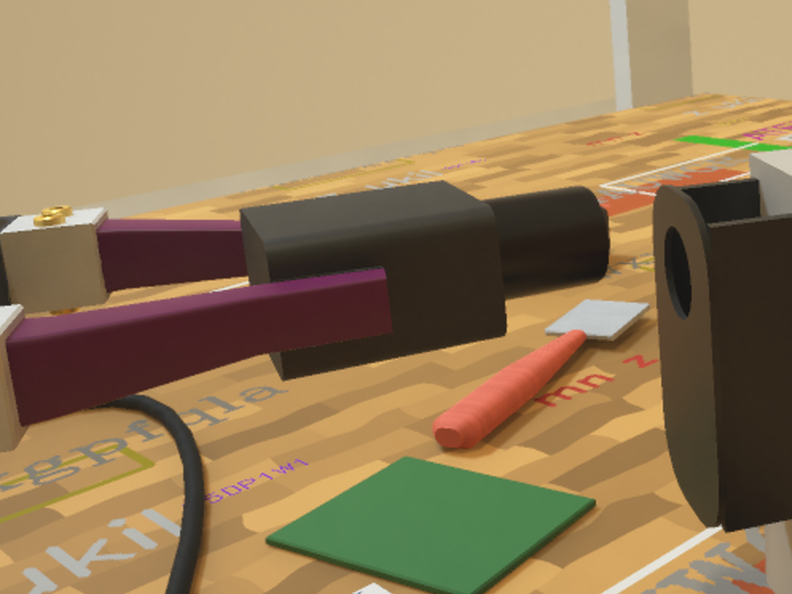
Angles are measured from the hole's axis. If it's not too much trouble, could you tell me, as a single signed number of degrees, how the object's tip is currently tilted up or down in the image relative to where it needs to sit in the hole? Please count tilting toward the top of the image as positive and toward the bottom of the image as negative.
+2.4°

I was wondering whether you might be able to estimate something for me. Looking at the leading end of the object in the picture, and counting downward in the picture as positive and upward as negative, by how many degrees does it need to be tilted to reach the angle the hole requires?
+2.4°

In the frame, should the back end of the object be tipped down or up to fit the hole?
up

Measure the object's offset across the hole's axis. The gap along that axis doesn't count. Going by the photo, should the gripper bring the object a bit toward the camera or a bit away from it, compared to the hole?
A bit away from the camera, 11.0 mm.

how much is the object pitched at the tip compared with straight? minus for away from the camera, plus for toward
-8.6°

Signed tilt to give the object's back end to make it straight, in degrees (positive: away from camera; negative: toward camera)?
+8.6°

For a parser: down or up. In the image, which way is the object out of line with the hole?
up

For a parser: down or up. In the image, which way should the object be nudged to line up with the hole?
down

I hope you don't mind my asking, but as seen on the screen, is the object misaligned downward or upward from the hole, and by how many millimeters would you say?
Upward, 10.6 mm
